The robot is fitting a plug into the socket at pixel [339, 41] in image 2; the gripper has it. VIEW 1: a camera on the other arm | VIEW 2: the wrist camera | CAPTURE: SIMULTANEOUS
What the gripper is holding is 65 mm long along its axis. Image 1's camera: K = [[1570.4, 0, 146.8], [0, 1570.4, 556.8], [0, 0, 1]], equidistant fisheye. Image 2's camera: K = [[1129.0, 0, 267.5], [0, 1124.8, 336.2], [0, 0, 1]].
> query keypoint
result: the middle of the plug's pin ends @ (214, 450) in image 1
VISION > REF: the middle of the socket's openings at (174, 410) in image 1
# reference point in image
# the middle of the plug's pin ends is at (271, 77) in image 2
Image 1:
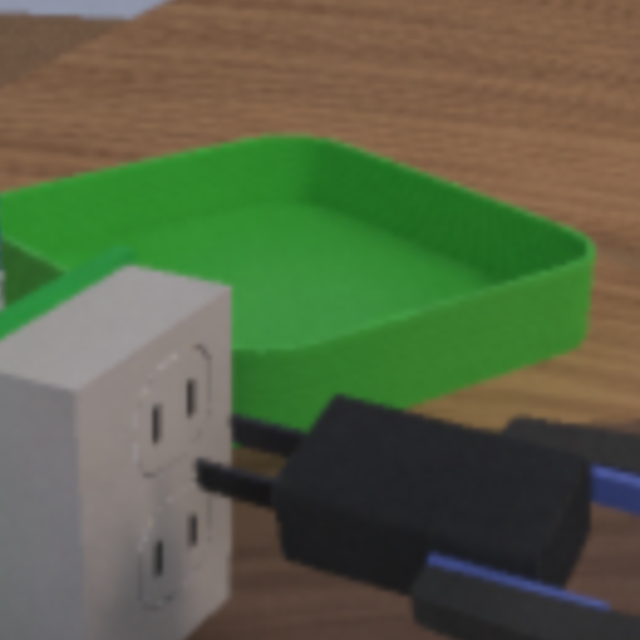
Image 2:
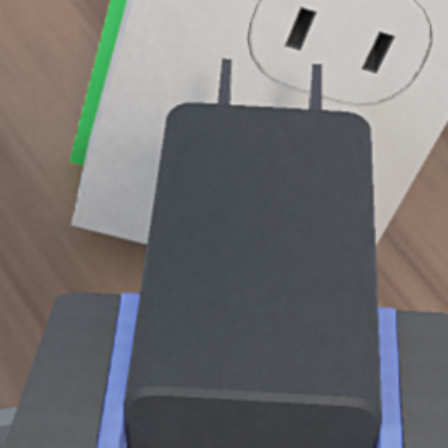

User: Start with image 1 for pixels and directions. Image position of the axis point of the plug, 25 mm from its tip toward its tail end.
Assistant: (342, 484)
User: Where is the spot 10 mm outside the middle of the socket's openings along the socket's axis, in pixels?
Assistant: (221, 422)
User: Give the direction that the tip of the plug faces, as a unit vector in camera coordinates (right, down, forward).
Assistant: [-0.85, -0.26, 0.45]
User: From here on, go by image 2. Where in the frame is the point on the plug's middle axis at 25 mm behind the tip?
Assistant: (264, 196)
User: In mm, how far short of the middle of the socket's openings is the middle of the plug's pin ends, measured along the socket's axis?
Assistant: 15 mm
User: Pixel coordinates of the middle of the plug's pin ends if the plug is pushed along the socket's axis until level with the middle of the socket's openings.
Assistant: (274, 19)
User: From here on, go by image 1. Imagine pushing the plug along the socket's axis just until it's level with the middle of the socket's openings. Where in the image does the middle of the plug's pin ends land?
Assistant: (144, 431)
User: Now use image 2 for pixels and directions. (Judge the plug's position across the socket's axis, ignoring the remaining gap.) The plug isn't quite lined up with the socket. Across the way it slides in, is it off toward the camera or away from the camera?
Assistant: toward
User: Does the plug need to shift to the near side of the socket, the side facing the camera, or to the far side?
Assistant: far
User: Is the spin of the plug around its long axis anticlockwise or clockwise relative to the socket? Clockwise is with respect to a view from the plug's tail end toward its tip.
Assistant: anticlockwise
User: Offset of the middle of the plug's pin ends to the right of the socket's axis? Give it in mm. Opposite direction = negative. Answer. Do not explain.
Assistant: -10
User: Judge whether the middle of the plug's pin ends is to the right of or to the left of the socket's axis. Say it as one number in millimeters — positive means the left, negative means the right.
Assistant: 10
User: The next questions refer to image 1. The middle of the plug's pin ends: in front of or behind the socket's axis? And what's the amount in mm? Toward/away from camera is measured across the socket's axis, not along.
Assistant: in front, 9 mm
